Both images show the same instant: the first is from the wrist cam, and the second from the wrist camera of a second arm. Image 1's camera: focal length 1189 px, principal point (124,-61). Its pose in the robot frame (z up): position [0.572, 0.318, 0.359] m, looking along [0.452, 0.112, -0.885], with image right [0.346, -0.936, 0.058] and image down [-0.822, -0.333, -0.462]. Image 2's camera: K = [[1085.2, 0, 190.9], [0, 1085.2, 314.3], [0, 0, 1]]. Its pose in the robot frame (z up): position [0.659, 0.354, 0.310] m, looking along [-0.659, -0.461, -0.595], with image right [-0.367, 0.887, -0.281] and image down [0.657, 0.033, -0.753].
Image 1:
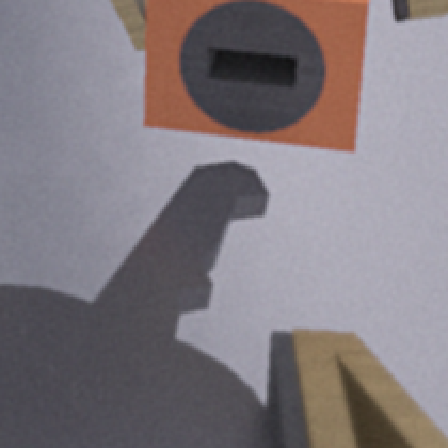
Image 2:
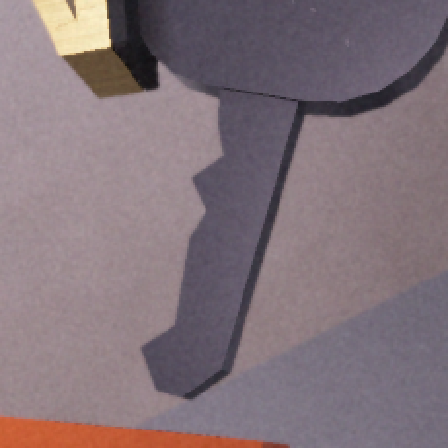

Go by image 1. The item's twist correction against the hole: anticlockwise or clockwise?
The twist correction is anticlockwise.

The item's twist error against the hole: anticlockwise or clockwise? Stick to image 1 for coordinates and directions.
The twist error is clockwise.

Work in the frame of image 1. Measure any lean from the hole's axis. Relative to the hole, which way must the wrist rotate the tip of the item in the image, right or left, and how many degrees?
Left, 11 degrees

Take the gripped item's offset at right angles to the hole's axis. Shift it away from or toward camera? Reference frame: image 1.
Toward

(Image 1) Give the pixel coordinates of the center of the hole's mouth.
(251,67)

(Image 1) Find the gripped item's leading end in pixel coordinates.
(241,175)

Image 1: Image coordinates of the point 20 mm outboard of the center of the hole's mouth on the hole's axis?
(217,180)

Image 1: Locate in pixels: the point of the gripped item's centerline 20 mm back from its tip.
(157,300)

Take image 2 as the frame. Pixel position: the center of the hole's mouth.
(140,430)

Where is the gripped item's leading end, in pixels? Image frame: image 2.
(173,395)

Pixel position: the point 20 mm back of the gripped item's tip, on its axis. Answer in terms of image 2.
(242,157)

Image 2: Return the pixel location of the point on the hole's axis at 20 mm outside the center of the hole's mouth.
(167,155)

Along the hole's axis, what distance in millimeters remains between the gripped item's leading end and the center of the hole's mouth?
3.0 mm

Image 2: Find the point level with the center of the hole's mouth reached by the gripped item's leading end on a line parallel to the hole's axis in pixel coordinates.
(169,433)

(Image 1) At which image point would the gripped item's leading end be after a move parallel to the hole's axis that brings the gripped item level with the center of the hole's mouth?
(246,159)

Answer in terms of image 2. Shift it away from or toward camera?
Toward

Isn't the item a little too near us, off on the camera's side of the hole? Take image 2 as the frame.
No

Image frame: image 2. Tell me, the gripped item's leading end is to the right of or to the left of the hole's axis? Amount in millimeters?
Right, 2.2 mm
